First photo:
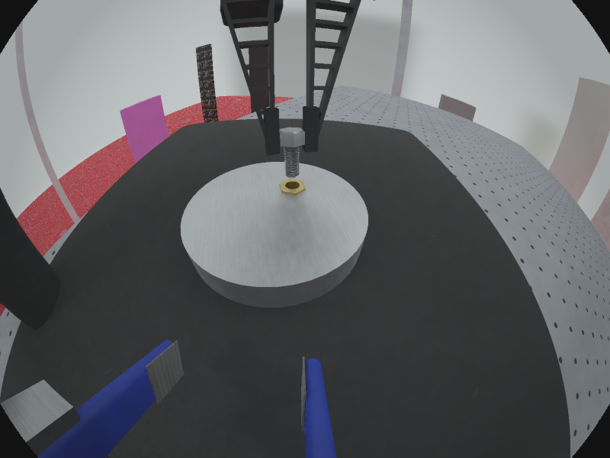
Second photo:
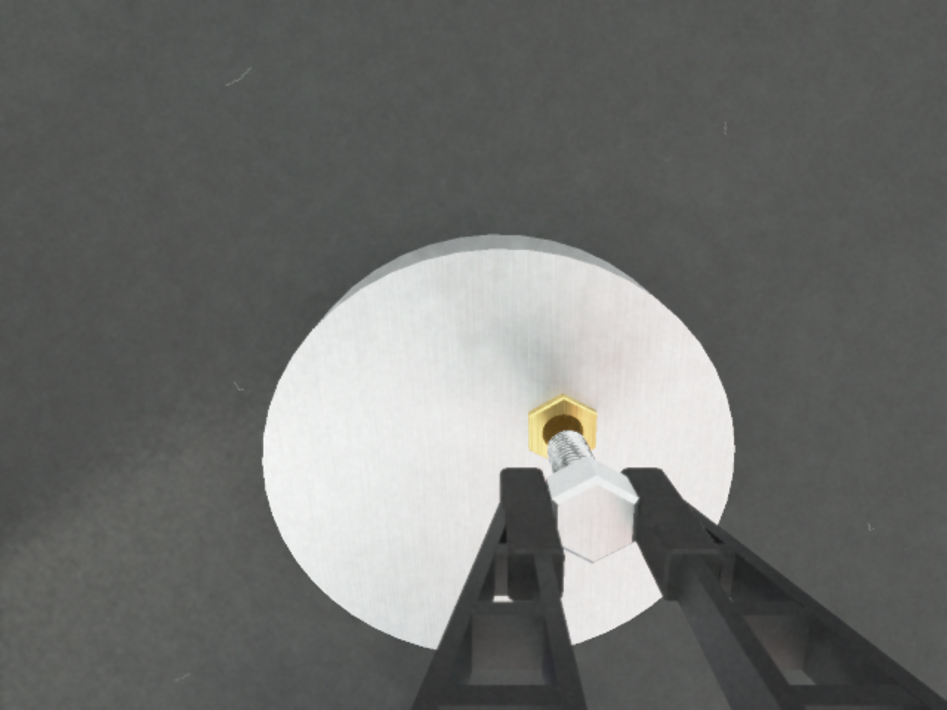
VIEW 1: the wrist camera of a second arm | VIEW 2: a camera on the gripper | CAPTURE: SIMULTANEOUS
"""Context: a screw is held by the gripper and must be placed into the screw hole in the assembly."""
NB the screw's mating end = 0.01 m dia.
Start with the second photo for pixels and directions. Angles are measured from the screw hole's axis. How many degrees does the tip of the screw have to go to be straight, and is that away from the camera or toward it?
6°, toward the camera
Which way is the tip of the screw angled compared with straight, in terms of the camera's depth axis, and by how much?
Away from the camera, 6°
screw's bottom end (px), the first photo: x=292, y=175
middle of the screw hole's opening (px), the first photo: x=292, y=185
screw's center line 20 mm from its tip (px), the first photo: x=291, y=147
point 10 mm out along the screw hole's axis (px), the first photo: x=292, y=172
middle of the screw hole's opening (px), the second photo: x=563, y=433
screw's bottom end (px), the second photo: x=567, y=449
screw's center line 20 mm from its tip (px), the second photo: x=582, y=490
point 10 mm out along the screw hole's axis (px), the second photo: x=569, y=453
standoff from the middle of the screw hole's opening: 7.9 mm
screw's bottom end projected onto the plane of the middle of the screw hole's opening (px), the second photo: x=562, y=433
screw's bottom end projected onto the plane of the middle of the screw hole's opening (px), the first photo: x=292, y=185
